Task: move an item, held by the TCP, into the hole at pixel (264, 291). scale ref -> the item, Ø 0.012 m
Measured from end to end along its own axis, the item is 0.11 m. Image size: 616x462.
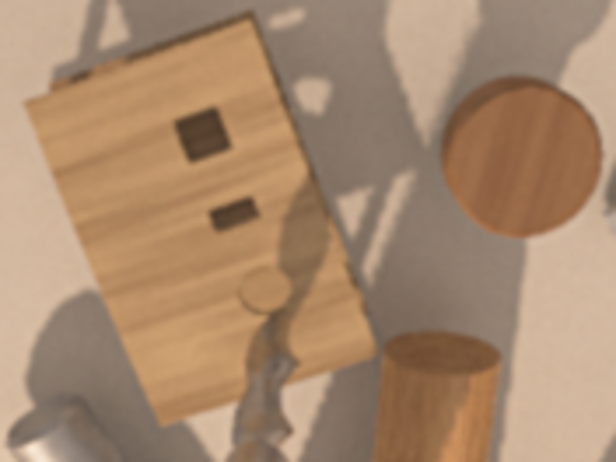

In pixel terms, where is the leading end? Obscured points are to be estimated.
[277, 331]

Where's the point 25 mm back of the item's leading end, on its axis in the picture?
[270, 379]

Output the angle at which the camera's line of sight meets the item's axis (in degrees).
24

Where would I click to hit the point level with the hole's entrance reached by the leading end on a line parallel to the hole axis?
[277, 327]

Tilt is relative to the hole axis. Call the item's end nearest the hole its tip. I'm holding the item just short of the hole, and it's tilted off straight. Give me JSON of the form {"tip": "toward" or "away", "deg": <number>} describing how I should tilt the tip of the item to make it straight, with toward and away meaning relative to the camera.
{"tip": "away", "deg": 3}

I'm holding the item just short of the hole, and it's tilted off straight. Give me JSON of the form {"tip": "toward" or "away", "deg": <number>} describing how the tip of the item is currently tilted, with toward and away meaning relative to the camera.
{"tip": "toward", "deg": 3}

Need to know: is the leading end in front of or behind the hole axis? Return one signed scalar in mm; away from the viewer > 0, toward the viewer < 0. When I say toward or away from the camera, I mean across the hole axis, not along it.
9.0

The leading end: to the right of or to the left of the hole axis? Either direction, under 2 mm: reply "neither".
Right

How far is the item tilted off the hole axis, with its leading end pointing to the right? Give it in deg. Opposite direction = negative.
4
